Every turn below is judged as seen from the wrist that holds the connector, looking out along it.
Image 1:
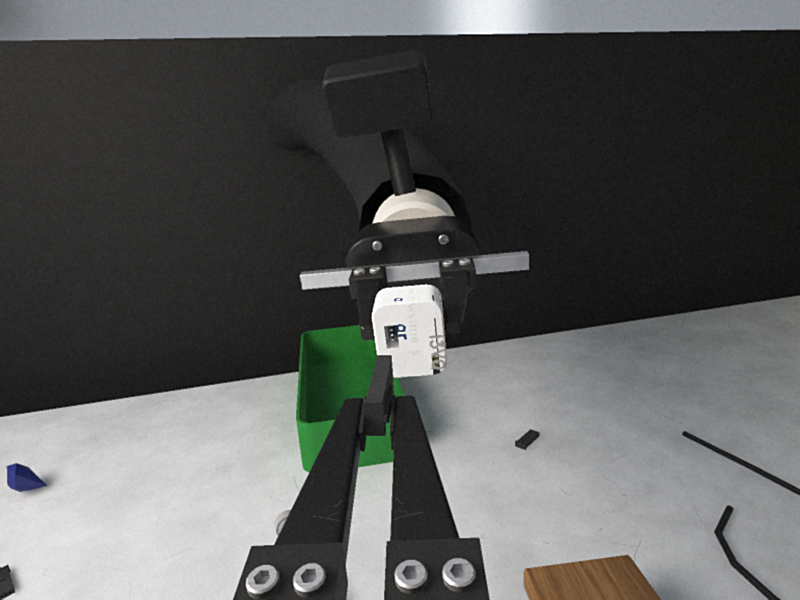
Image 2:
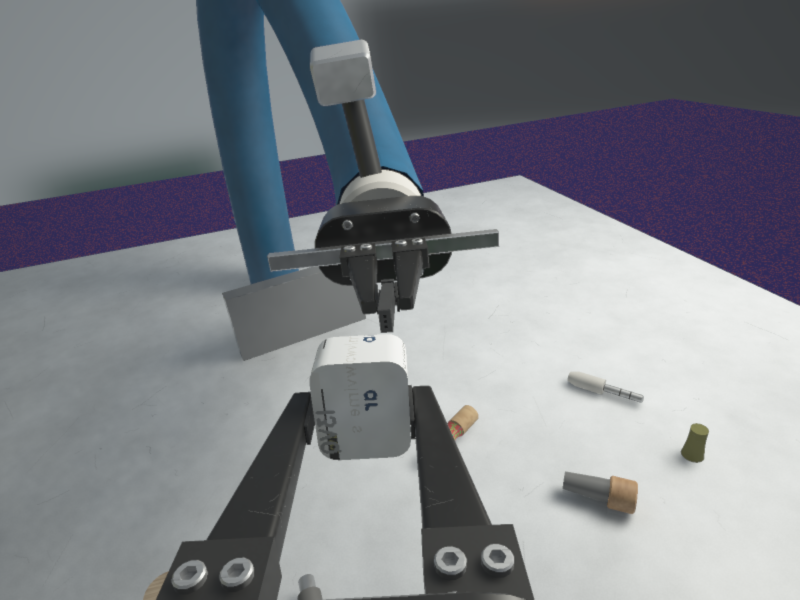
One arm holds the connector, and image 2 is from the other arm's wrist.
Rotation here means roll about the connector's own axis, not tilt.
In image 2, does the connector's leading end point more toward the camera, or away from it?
Toward
